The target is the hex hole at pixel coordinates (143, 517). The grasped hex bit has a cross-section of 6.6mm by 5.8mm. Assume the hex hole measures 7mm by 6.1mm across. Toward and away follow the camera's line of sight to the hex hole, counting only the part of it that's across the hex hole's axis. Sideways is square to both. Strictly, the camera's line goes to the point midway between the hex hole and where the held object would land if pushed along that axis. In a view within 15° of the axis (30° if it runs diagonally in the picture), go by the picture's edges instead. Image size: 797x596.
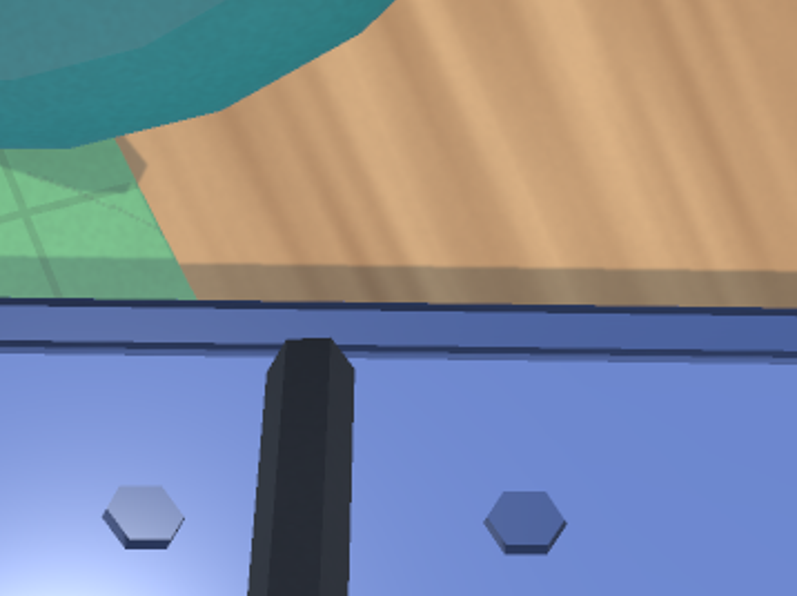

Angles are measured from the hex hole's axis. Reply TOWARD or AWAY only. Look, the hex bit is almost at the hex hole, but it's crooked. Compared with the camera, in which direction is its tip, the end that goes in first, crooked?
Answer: TOWARD
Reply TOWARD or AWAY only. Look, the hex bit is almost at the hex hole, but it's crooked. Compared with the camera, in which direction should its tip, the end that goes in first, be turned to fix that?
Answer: AWAY
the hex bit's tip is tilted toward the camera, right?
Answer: yes
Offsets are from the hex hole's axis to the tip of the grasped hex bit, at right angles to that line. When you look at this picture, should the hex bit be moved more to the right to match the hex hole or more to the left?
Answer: left
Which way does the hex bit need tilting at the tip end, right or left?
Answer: Right
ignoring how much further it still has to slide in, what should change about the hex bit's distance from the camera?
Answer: make it farther
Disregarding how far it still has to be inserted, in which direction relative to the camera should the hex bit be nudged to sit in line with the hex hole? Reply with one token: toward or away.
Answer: away
